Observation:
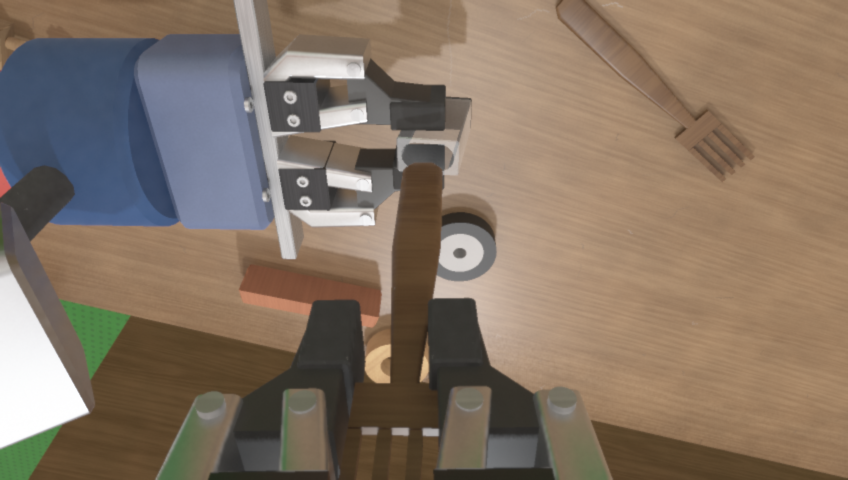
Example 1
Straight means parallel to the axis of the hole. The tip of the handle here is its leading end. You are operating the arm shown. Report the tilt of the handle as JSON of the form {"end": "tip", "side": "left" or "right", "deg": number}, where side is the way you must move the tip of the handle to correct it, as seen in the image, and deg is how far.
{"end": "tip", "side": "right", "deg": 8}
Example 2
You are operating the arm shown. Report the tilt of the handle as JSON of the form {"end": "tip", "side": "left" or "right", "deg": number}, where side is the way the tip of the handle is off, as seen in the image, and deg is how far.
{"end": "tip", "side": "left", "deg": 8}
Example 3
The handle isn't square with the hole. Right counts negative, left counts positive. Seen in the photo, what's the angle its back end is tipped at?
-8°
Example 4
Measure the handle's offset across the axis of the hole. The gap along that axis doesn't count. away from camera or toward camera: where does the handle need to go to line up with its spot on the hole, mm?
away from camera, 4 mm
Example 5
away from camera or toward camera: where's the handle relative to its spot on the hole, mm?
toward camera, 4 mm
